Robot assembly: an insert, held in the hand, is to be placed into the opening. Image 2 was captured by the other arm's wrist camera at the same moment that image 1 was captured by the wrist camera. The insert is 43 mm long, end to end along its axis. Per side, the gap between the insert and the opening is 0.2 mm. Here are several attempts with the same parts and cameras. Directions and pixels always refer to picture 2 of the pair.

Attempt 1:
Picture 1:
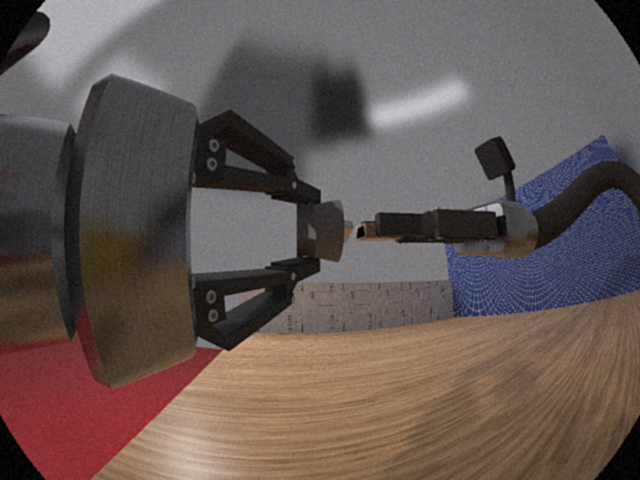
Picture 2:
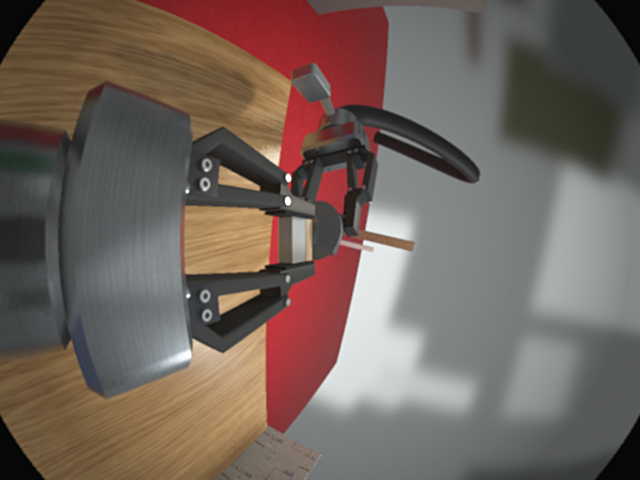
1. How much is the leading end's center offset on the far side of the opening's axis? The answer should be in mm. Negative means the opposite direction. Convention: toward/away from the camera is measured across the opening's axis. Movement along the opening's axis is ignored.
+1
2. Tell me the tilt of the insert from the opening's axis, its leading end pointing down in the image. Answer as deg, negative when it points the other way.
+2
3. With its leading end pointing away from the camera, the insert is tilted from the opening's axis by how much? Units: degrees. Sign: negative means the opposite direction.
-1
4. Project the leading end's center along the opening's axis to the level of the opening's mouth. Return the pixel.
(305,230)
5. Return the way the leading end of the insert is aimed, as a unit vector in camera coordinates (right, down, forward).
[-0.39, 0.03, -0.92]
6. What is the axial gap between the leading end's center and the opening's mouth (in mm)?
11 mm

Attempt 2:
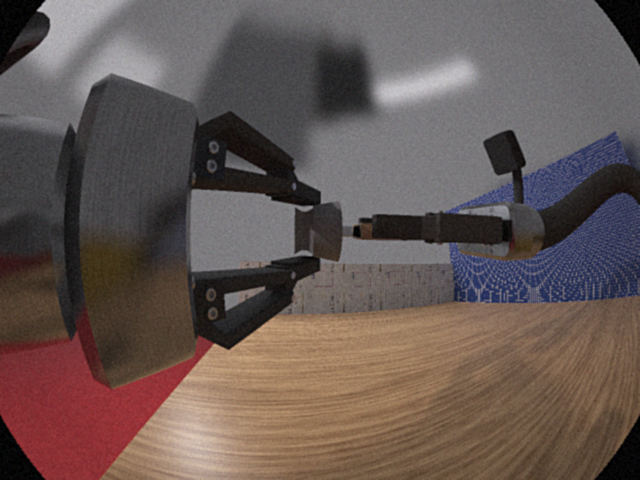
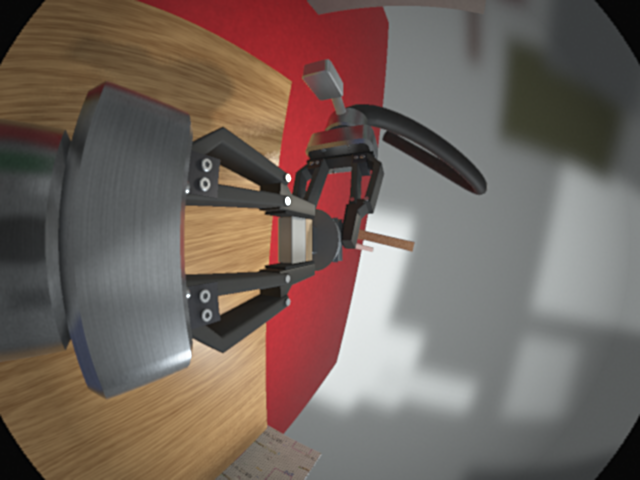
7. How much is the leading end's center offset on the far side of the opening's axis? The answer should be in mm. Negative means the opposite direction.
0
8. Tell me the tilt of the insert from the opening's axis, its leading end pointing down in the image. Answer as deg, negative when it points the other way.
0
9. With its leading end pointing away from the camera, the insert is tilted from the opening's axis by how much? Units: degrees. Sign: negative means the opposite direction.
0
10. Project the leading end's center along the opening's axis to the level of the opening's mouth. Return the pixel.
(305,240)
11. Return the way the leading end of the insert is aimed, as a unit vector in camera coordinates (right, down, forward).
[-0.41, 0.00, -0.91]
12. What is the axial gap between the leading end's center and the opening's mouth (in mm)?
6 mm

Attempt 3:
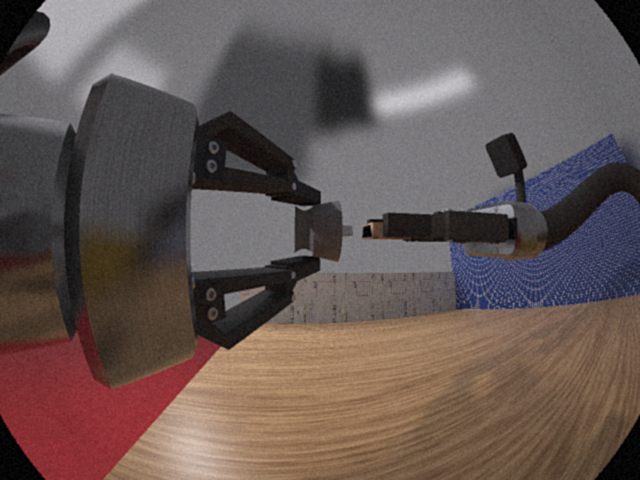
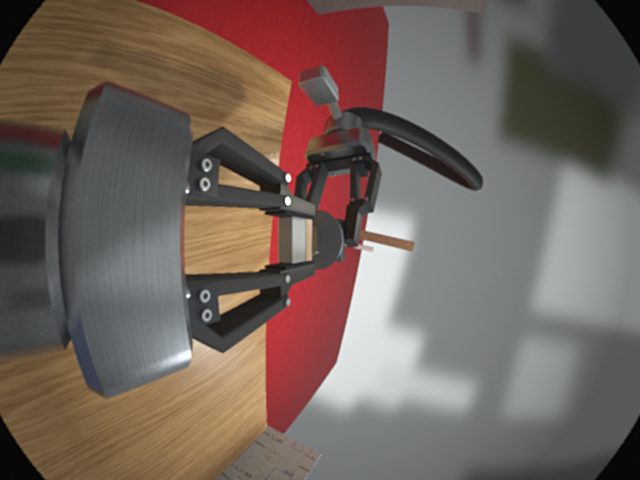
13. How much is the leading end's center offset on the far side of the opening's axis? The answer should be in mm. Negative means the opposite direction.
0
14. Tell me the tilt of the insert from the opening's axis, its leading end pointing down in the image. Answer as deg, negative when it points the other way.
0
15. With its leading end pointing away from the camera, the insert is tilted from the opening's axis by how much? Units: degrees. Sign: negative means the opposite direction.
0
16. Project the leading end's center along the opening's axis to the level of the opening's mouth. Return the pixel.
(305,240)
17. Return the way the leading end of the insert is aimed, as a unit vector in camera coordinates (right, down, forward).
[-0.41, 0.00, -0.91]
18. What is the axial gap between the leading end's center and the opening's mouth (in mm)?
14 mm

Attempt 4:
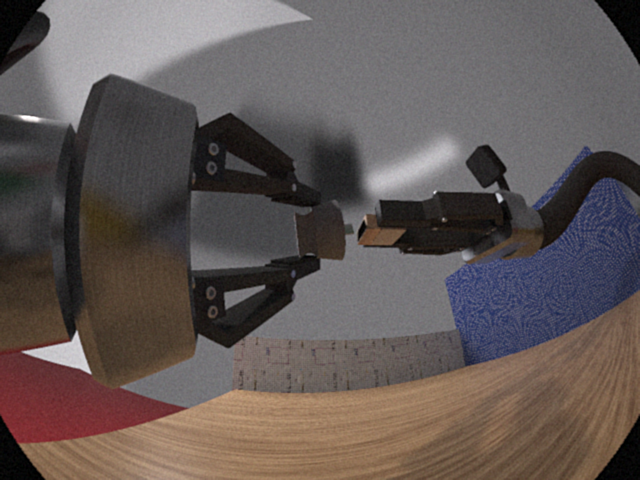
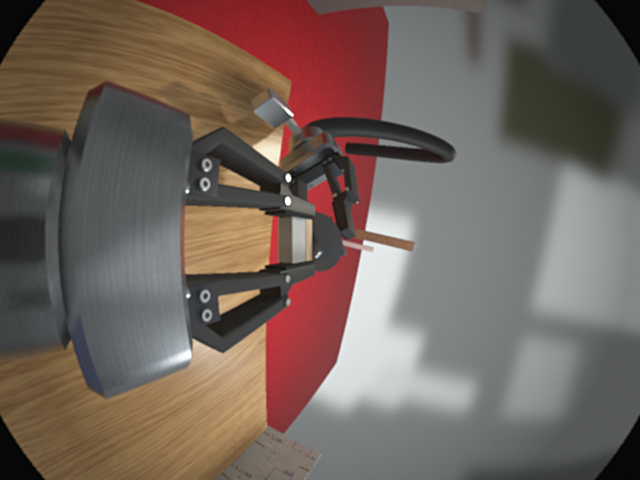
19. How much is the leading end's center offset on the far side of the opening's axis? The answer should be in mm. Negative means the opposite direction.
-2
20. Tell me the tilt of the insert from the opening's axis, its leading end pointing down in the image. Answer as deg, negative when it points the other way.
0
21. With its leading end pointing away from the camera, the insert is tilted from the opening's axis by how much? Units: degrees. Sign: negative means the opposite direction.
-8
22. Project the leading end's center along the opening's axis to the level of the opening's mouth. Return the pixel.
(307,241)
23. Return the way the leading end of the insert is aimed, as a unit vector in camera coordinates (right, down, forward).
[-0.29, 0.00, -0.96]
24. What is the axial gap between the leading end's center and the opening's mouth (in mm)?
10 mm
